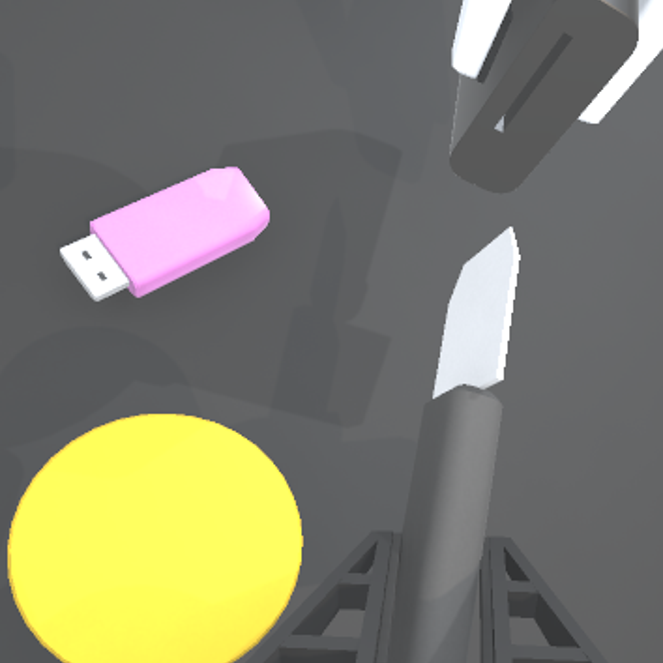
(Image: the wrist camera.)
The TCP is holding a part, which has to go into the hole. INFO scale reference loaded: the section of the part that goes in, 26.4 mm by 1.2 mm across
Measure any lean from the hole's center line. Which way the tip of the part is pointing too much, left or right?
It points too much to the right.
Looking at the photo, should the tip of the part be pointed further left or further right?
It should be pointed further left.
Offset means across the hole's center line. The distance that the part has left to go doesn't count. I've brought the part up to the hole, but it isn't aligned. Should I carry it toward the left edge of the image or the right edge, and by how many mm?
The right edge, 6.3 mm
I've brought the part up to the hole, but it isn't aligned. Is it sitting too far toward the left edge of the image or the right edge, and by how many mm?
The left edge, 6.3 mm
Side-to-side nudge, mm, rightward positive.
6.3 mm
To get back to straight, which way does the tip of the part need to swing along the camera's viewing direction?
Away from the camera
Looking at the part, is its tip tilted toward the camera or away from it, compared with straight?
toward
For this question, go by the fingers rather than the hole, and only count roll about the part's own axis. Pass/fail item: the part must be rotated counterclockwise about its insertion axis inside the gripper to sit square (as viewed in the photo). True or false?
True
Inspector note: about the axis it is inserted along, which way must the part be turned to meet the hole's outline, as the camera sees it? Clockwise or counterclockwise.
counterclockwise
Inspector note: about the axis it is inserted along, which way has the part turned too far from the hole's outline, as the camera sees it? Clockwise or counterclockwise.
clockwise
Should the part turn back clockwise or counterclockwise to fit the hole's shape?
counterclockwise
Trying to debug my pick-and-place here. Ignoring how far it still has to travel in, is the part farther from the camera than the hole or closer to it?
Farther
